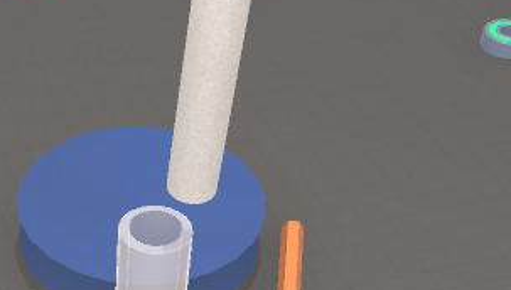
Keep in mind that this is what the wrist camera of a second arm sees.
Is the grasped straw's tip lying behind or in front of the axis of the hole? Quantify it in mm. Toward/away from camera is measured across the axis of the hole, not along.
in front, 0.6 mm
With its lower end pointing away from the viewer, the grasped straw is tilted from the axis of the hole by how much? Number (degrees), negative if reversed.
+2
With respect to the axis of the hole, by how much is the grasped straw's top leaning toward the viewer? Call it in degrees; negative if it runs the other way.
+2
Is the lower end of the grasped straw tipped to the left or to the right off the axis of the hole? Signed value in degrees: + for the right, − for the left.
-3
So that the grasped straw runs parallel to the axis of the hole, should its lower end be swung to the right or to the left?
right
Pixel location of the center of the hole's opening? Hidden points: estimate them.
(155, 227)
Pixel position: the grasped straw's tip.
(191, 187)
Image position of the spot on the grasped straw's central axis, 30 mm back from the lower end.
(213, 49)
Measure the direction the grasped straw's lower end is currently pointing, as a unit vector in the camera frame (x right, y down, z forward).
[0.00, 0.68, 0.73]
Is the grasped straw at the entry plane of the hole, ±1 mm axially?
no
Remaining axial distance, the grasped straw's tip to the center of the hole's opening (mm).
11.0 mm
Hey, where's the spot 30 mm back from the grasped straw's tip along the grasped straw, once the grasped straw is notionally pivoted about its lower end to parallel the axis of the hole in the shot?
(205, 45)
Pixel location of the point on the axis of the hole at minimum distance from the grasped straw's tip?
(158, 182)
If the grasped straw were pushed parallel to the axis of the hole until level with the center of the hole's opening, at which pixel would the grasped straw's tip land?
(187, 232)
